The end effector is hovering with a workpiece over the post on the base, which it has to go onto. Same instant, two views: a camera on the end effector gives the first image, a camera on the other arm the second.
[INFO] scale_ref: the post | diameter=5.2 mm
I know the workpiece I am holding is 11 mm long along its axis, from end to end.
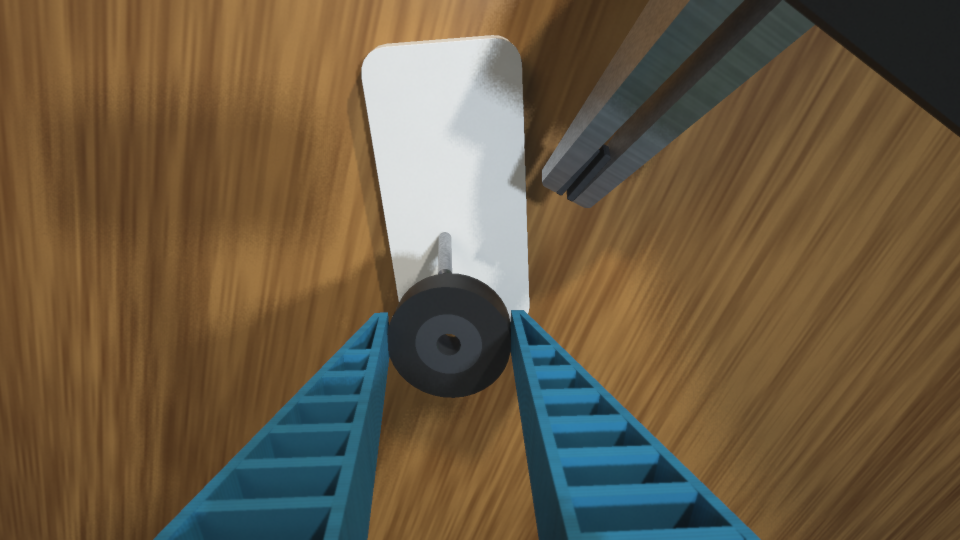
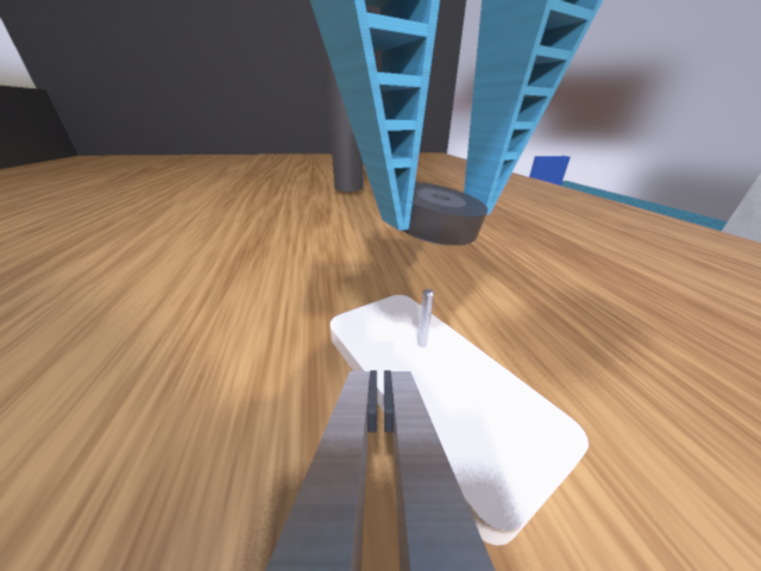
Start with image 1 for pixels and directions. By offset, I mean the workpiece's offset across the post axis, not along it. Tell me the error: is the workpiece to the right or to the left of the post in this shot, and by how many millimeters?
To the right, 2 millimeters
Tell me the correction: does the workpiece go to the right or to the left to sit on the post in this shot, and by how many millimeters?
To the left, 2 millimeters
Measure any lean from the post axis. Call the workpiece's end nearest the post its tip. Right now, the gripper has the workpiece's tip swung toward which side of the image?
Right
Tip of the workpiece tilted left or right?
Right
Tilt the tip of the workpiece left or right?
Left
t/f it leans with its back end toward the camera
true
